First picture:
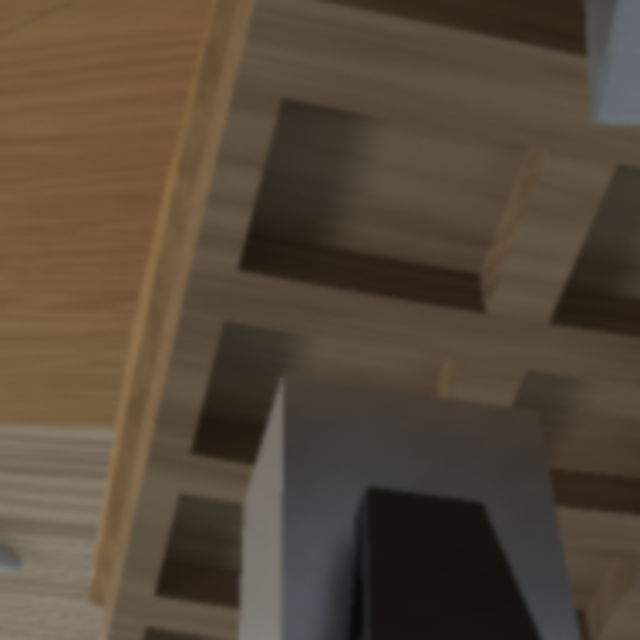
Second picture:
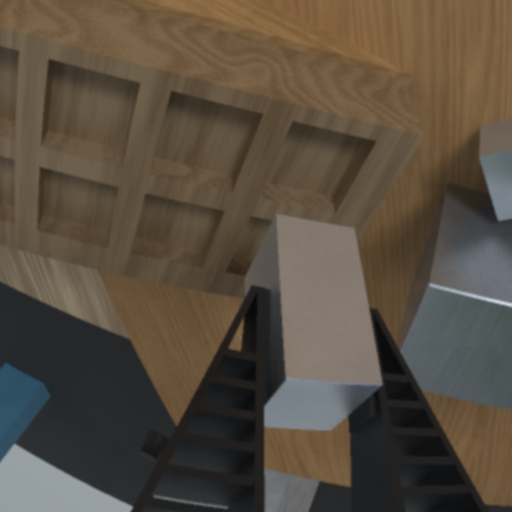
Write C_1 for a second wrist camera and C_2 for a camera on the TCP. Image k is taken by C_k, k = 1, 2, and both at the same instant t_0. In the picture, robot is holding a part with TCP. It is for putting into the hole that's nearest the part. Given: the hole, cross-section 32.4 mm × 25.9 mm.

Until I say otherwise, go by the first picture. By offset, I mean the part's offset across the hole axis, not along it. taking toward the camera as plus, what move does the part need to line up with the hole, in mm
+7.6 mm

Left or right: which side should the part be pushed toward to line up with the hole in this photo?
right

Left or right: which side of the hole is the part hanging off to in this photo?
left
